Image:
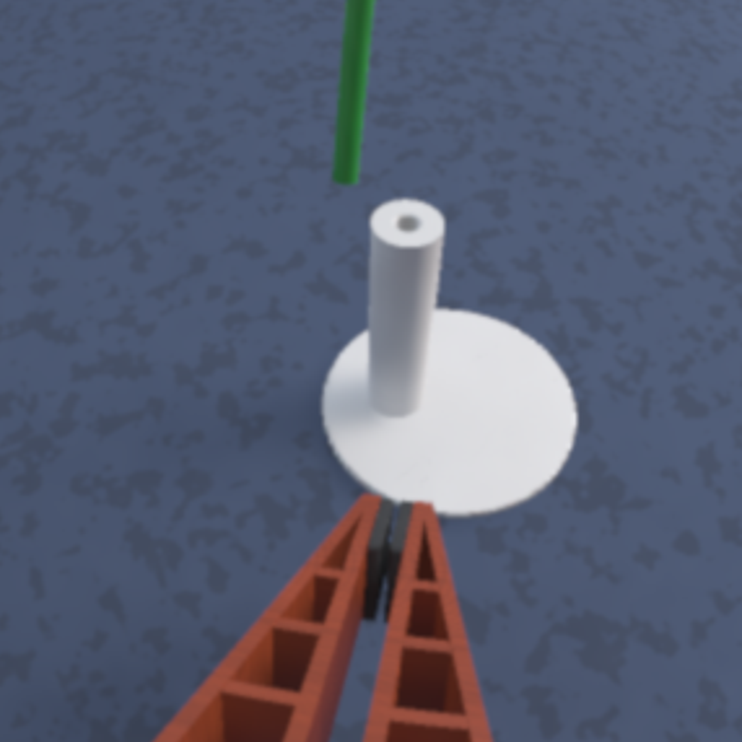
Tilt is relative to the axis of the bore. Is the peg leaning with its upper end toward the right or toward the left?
Its upper end is leaning toward the right.

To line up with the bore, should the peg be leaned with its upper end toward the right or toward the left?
Its upper end should be leaned toward the left.

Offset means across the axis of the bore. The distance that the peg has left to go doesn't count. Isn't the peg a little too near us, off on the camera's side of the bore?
Yes

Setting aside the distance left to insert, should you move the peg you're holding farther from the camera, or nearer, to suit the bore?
Farther

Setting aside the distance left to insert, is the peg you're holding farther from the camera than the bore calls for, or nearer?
Nearer

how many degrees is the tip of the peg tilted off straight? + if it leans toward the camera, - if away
+12°

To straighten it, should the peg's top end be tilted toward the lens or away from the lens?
Toward the lens, 12 degrees.

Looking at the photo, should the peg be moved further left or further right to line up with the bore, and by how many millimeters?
Further right, 12.4 mm

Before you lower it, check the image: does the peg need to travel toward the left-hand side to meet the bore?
No

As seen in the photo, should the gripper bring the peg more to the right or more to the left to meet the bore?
It should bring it more to the right.
